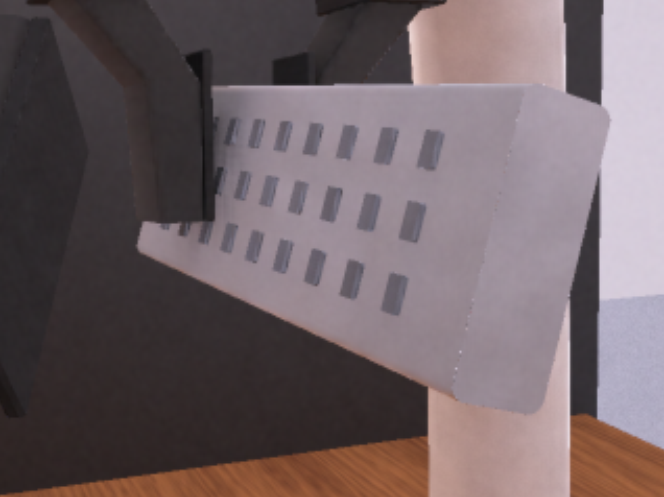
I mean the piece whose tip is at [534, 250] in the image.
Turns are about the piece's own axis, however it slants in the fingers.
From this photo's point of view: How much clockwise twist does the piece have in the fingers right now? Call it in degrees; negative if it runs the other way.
+15.8

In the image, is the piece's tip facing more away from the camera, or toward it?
Toward

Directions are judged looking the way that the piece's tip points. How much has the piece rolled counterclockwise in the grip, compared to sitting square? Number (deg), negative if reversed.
+15.8
